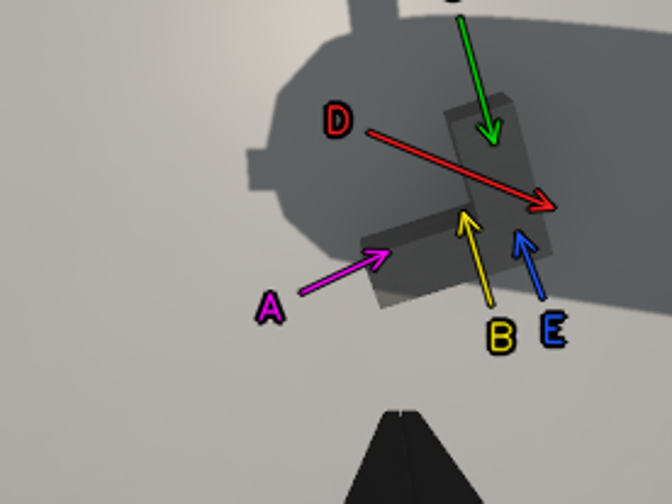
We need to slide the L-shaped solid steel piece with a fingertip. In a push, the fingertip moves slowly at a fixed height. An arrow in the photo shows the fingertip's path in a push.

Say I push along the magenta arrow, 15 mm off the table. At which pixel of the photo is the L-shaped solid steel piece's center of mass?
(466, 215)

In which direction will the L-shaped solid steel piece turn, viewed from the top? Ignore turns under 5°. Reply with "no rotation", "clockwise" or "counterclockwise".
no rotation
